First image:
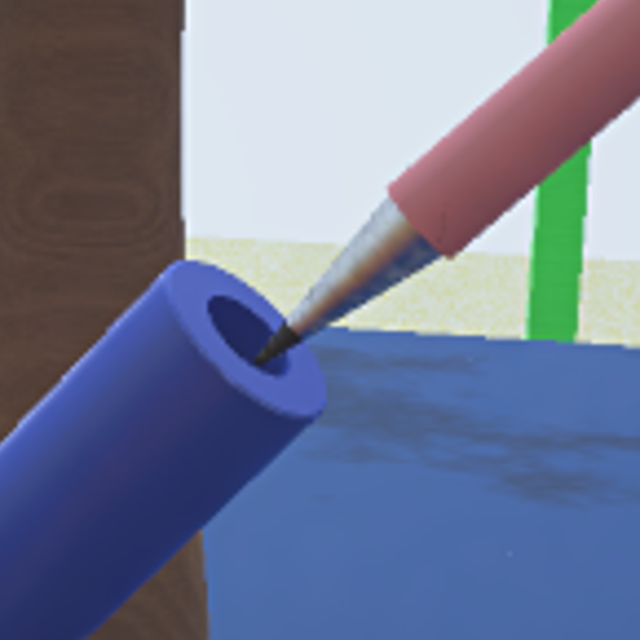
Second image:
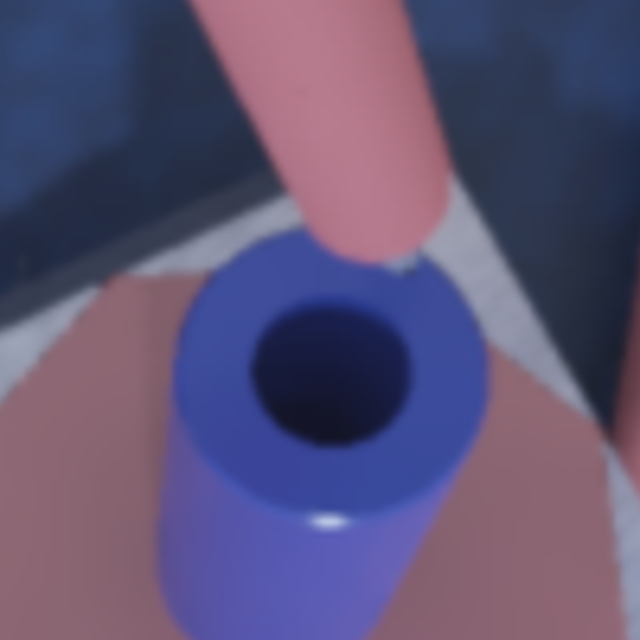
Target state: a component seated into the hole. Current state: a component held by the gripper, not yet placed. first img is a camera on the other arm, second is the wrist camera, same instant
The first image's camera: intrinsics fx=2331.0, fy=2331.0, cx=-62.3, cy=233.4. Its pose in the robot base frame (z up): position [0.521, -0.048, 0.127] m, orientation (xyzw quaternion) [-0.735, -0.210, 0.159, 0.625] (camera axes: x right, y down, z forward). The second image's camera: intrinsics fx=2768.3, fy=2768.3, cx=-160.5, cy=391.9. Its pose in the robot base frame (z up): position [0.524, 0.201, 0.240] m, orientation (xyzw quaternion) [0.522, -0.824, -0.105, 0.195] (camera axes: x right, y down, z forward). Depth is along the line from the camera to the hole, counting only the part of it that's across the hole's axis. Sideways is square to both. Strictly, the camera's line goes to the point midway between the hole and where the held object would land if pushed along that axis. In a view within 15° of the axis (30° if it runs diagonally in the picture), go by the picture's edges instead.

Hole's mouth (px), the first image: (249, 335)
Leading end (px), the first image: (256, 363)
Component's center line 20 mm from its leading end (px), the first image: (413, 227)
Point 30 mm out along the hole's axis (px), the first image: (455, 128)
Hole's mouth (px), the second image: (331, 370)
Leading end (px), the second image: (407, 269)
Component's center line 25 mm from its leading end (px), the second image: (366, 167)
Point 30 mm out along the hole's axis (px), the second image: (374, 230)
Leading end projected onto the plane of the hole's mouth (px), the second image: (404, 277)
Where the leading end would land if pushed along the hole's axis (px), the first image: (243, 376)
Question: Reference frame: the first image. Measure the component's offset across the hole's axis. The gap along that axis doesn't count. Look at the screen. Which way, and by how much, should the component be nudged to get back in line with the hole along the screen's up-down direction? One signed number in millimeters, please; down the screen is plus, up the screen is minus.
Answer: -2 mm
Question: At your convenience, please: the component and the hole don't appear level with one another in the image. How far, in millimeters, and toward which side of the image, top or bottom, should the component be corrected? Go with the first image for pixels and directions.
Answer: Toward the top, 2 mm
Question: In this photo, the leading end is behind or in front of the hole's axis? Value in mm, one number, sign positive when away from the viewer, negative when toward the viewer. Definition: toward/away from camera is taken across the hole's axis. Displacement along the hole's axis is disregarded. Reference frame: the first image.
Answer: -8
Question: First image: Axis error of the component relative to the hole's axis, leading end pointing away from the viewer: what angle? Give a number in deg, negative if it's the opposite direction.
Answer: -11
